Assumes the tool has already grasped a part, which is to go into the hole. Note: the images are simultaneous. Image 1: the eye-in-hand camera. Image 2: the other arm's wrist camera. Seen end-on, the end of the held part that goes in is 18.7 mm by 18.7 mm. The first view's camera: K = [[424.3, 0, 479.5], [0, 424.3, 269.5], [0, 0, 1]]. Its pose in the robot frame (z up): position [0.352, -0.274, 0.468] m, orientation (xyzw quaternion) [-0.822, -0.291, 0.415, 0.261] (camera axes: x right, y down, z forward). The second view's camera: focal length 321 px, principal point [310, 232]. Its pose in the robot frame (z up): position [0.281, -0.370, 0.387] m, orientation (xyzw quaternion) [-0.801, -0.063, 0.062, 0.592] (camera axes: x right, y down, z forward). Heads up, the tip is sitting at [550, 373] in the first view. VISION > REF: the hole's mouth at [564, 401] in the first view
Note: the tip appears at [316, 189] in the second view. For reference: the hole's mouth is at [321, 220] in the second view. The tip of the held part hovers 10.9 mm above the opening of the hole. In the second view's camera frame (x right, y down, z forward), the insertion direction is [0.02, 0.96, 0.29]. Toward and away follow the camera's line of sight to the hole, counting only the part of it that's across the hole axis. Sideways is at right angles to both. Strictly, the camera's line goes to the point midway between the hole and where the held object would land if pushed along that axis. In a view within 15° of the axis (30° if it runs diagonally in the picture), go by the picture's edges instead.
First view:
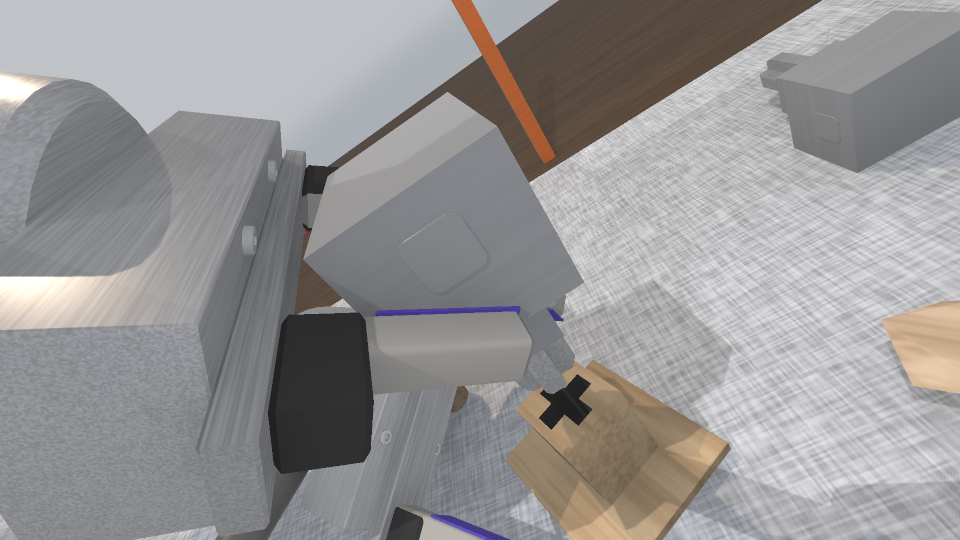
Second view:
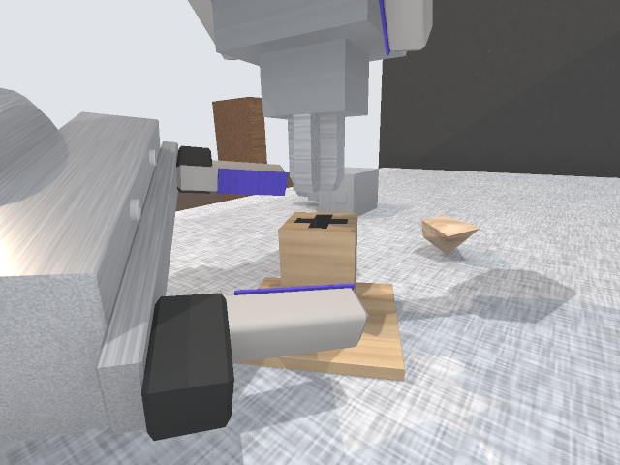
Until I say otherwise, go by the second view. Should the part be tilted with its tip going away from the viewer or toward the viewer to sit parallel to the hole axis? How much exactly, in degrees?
away, 2°
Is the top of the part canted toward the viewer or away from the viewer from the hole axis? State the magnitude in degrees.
away, 2°
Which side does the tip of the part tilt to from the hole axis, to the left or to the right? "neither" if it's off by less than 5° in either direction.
neither
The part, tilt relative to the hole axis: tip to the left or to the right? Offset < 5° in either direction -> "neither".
neither
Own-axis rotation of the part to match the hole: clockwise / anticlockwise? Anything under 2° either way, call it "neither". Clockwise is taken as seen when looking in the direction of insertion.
anticlockwise
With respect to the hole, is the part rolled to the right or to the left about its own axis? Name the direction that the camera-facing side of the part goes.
left
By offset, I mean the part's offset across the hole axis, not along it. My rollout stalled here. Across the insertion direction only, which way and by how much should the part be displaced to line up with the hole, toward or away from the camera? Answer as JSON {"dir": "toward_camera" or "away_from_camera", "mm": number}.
{"dir": "toward_camera", "mm": 3}
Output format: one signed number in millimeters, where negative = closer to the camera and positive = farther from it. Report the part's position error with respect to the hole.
3
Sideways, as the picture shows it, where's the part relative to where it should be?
Too far left
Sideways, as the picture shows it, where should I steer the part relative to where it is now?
Further right
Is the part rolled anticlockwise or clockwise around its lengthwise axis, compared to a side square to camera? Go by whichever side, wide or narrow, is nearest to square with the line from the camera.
clockwise
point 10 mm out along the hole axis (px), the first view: [550, 384]
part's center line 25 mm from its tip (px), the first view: [512, 322]
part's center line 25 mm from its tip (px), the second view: [315, 116]
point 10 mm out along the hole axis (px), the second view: [320, 193]
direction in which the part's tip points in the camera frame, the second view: [0.02, 0.97, 0.26]
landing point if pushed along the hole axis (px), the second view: [317, 219]
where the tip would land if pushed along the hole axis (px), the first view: [565, 392]
